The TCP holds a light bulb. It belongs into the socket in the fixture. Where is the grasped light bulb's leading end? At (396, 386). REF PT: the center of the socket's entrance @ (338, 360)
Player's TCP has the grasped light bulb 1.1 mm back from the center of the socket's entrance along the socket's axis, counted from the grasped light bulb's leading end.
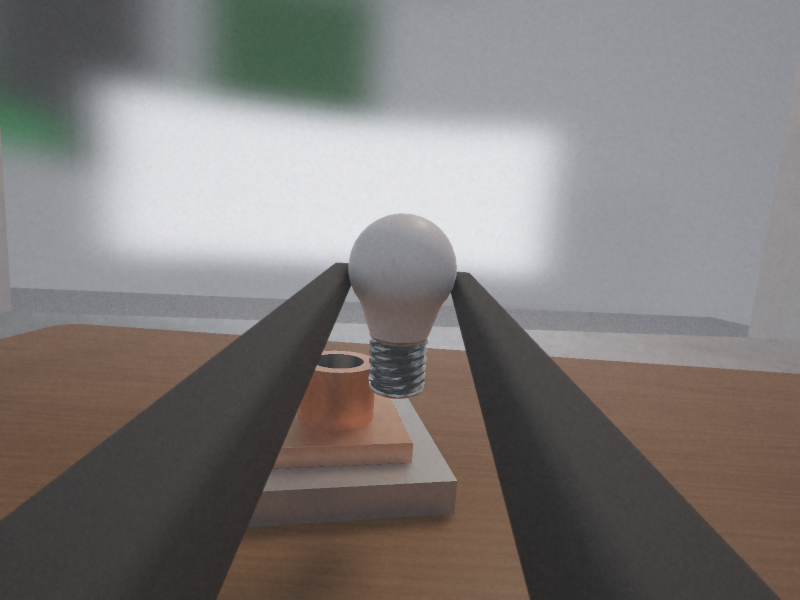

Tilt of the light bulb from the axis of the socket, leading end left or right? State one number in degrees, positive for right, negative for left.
1

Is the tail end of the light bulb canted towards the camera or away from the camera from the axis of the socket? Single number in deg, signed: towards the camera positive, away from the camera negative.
7

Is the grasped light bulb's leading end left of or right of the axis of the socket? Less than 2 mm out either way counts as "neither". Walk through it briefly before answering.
Leading end at (396, 386), socket at (338, 360)
Gap along the axis ≈ 1.1 mm
Pushed straight in, it lands at (396, 390)
Its miss has a component of 58.9 px right
Scale that way ≈ 3.09 px/mm
Offset = 58.9 / 3.09 = 19.1 mm
So: right

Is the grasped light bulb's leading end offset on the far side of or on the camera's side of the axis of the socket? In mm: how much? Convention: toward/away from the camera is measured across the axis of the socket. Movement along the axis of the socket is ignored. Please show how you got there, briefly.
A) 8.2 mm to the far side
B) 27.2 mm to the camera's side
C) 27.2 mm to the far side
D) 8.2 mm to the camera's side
Leading end at (396, 386), socket at (338, 360)
Gap along the axis ≈ 1.1 mm
Pushed straight in, it lands at (396, 390)
Its miss has a component of 26.4 px towards the camera
Scale that way ≈ 0.97 px/mm
Offset = 26.4 / 0.97 = 27.2 mm
So: B
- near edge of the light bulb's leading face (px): (397, 399)
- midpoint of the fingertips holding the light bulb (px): (401, 277)
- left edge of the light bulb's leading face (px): (370, 385)
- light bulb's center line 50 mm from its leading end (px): (405, 214)
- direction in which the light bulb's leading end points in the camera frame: [-0.05, 0.96, 0.27]
